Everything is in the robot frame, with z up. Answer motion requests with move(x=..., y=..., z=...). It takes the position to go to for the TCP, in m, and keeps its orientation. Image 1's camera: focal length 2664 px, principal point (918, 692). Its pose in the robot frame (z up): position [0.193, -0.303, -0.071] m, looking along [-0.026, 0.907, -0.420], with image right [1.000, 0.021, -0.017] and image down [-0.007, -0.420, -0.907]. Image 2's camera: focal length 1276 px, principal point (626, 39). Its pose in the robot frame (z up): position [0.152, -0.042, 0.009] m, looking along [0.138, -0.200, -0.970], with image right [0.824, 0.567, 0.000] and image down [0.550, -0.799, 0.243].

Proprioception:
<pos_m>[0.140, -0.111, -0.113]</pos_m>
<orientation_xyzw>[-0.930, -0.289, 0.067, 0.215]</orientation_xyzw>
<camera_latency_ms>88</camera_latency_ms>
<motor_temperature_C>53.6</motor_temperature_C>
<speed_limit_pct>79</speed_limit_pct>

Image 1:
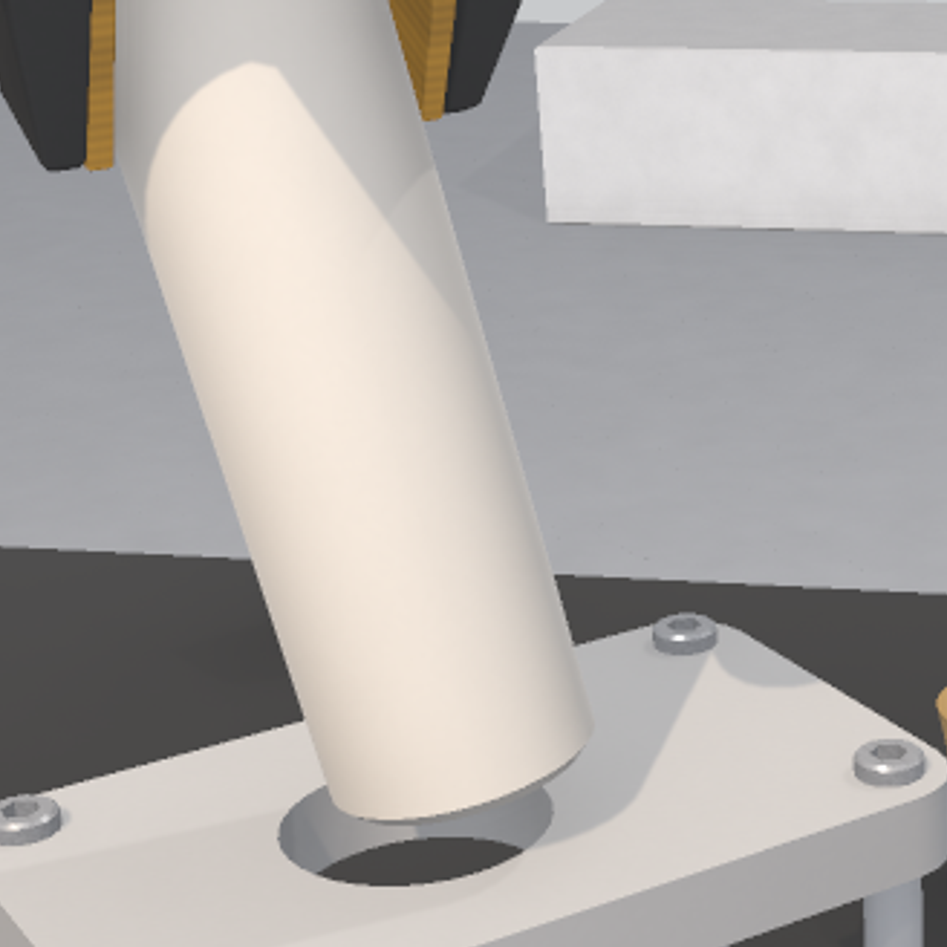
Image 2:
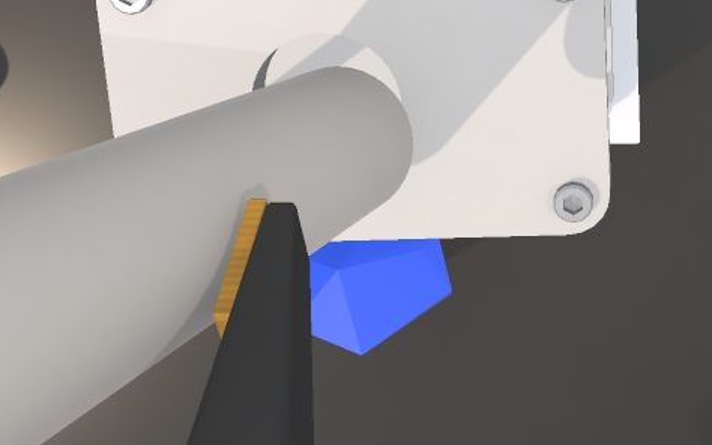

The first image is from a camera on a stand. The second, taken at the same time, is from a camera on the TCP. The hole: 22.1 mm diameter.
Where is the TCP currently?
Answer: [0.140, -0.111, -0.113]
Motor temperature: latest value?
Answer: 53.6 C
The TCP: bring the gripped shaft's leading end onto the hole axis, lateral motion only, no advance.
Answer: move(x=0.135, y=-0.110, z=-0.113)
